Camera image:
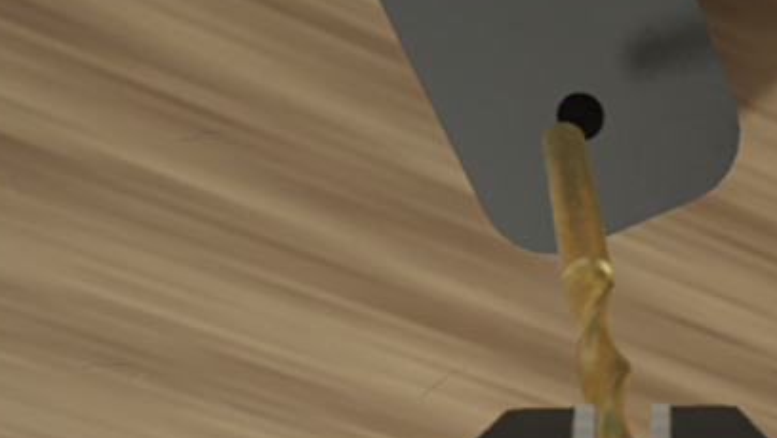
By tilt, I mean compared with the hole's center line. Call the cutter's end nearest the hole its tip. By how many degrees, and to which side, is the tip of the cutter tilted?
4° to the left

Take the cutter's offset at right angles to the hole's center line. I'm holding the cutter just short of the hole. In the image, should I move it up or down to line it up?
up

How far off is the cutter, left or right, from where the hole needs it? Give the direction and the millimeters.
2.7 mm left

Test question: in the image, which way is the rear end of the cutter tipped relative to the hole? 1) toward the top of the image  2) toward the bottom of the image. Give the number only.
2

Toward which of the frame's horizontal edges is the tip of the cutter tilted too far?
Toward the top edge

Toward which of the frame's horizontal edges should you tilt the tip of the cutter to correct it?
Toward the bottom edge
